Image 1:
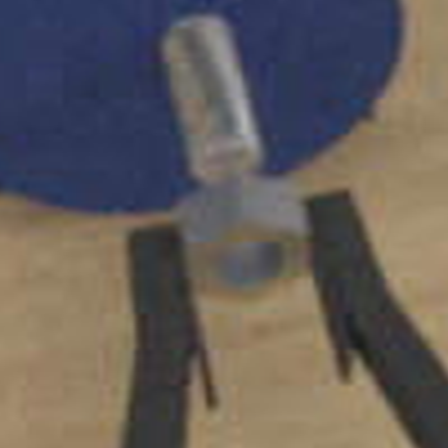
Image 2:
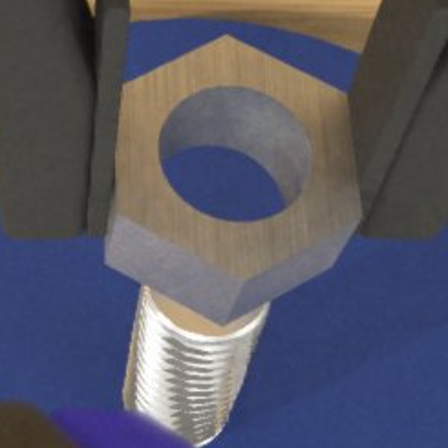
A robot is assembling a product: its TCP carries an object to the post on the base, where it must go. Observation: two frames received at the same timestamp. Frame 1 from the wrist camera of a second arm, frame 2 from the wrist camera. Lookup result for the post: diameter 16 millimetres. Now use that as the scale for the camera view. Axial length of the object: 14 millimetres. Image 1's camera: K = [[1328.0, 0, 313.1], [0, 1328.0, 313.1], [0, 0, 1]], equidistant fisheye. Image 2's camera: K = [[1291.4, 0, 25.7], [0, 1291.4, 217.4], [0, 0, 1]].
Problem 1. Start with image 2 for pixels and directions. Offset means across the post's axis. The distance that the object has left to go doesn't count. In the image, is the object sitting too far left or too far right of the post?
Left
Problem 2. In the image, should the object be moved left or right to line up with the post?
Right
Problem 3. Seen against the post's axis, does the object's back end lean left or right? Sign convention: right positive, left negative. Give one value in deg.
+3
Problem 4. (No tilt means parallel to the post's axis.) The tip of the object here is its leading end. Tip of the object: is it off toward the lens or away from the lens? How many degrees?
Away from the lens, 5°
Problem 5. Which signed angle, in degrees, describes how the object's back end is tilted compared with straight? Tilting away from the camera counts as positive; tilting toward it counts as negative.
-5°
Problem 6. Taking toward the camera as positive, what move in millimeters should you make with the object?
4.1 mm
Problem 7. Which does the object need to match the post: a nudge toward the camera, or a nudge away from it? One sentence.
It needs a nudge toward the camera.
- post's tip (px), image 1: [227, 164]
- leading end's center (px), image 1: [238, 214]
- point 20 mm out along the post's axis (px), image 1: [245, 241]
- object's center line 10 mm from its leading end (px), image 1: [246, 250]
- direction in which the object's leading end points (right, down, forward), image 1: [-0.20, -0.82, 0.54]
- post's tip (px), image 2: [207, 282]
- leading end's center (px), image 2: [214, 207]
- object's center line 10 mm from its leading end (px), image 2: [229, 167]
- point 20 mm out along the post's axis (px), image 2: [231, 195]
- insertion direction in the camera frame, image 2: [0.00, 0.51, 0.86]
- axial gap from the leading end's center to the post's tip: 10.2 mm
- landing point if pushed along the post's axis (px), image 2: [203, 250]
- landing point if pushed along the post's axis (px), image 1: [228, 175]
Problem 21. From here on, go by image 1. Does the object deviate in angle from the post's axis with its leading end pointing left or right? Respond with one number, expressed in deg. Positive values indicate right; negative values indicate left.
+1
